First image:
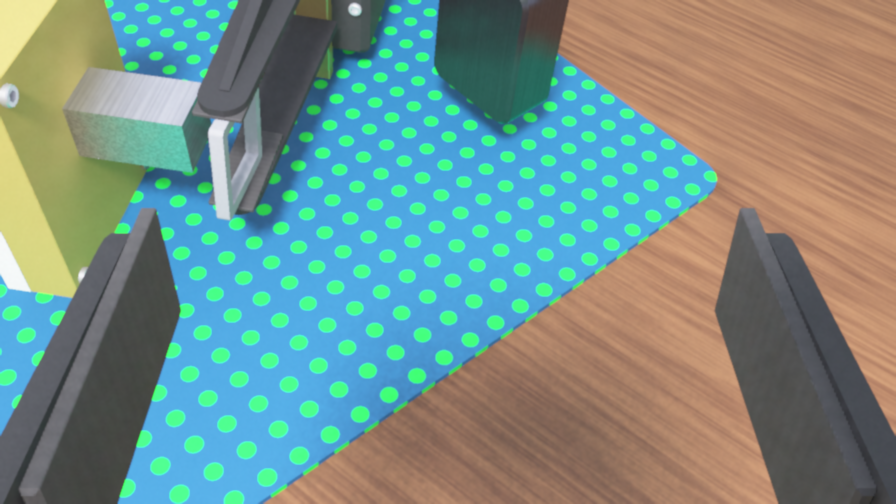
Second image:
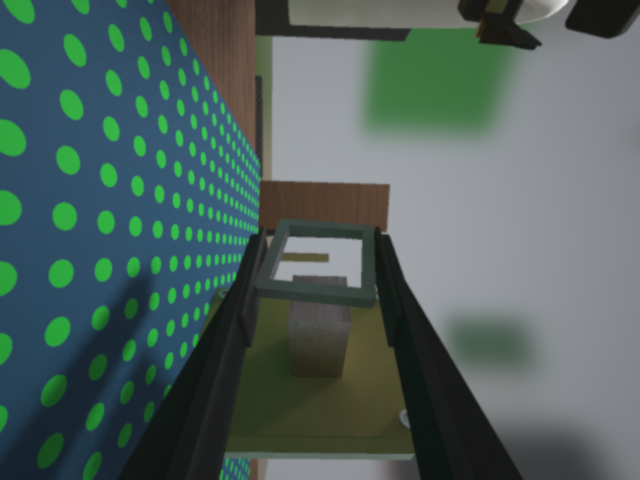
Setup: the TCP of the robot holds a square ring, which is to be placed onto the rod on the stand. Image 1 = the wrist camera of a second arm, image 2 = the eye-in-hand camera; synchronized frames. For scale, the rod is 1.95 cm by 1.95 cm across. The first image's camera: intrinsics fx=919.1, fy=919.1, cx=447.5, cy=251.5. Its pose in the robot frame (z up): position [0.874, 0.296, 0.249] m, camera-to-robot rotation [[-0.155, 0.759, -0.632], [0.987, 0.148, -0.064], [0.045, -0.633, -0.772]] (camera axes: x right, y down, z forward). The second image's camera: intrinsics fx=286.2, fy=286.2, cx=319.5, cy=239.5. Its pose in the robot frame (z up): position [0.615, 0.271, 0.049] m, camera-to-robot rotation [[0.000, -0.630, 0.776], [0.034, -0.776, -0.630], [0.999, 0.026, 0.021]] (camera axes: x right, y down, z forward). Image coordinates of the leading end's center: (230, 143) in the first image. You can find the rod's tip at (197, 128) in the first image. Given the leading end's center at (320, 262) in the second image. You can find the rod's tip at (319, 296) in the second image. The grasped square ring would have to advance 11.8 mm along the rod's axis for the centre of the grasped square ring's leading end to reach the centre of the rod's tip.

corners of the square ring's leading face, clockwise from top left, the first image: (244, 67), (249, 154), (216, 220), (207, 131)
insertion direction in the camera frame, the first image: [-0.99, -0.15, 0.06]
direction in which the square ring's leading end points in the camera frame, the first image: [-0.98, -0.17, 0.04]
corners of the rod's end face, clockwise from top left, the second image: (292, 275), (346, 276), (351, 322), (288, 321)
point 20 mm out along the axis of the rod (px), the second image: (322, 252)
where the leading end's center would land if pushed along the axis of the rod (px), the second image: (319, 286)
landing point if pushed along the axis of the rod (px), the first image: (193, 138)
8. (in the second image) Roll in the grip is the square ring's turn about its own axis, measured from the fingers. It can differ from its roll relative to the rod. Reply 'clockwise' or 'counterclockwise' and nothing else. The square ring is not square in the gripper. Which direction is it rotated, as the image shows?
clockwise
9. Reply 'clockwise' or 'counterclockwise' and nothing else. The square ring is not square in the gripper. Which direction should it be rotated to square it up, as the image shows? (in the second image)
counterclockwise
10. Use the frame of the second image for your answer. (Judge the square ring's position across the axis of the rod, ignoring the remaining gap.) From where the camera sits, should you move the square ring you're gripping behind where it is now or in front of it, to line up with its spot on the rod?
In front
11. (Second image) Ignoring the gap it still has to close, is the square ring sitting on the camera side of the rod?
No
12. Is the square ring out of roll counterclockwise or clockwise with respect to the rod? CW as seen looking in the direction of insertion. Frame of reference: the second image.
clockwise
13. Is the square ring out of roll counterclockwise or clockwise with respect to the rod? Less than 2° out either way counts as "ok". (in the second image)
clockwise
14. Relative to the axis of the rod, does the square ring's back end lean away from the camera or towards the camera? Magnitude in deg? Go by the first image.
1° away
